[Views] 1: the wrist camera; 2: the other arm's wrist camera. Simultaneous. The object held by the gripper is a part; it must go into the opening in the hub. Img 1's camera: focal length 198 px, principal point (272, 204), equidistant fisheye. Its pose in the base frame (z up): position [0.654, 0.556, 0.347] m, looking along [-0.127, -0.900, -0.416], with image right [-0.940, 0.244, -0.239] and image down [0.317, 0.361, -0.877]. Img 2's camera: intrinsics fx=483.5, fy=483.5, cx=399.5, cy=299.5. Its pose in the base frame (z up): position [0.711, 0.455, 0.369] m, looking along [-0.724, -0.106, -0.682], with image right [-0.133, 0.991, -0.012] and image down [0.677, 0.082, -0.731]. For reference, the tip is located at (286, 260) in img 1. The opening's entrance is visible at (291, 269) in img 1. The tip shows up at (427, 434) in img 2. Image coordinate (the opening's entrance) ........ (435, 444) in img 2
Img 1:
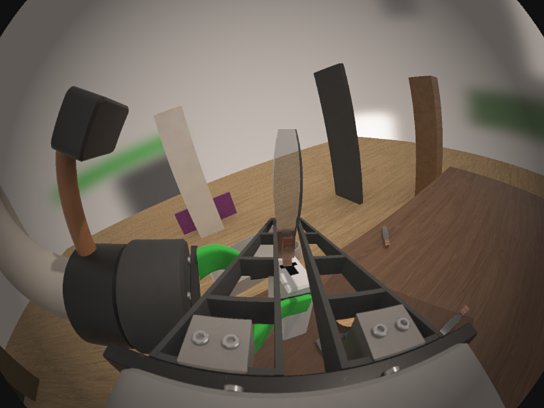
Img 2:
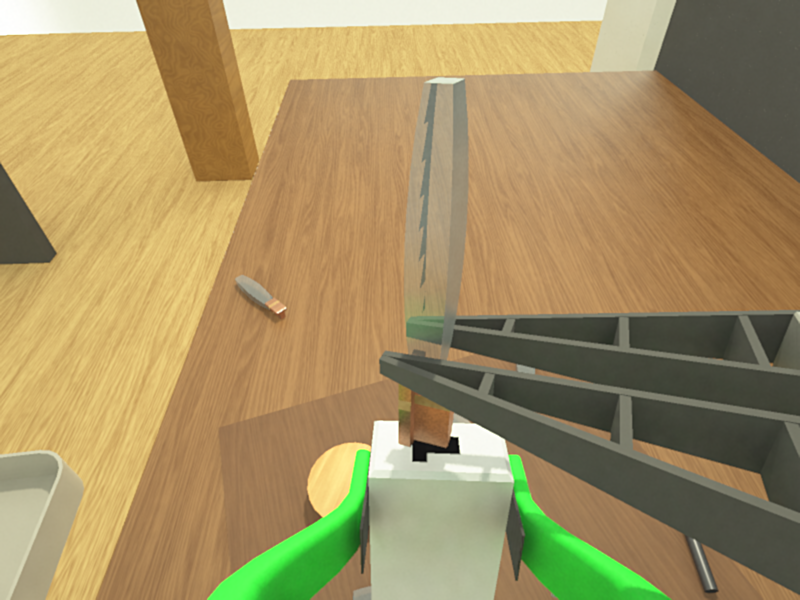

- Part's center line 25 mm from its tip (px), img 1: (287, 229)
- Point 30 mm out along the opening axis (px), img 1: (293, 232)
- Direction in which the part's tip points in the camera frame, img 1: [0.02, 0.93, 0.37]
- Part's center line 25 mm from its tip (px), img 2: (431, 358)
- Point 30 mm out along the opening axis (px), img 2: (441, 354)
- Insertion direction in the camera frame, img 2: [-0.01, 0.88, 0.47]
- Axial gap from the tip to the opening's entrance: 6 mm
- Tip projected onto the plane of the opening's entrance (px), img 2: (426, 451)
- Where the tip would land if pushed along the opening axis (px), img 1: (285, 267)
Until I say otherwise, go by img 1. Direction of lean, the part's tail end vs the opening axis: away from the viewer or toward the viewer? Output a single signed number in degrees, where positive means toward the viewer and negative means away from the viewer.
1
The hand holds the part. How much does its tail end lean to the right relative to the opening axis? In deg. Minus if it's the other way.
-2
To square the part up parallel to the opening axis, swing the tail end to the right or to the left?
Right
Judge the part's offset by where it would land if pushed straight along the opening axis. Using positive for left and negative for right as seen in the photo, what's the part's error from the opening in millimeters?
+4 mm
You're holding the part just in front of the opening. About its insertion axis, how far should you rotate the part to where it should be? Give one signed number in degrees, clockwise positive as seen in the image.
-17°
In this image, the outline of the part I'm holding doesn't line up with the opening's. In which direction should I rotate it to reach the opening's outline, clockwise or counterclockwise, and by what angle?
Counterclockwise, 17°.
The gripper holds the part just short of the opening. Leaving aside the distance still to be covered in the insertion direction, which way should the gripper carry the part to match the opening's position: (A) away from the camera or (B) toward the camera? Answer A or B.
B
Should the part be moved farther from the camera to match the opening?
No
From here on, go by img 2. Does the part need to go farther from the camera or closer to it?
Farther from the camera, by 3 mm.
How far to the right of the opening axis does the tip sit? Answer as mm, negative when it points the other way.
-3
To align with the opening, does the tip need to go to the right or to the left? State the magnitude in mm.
3 mm right
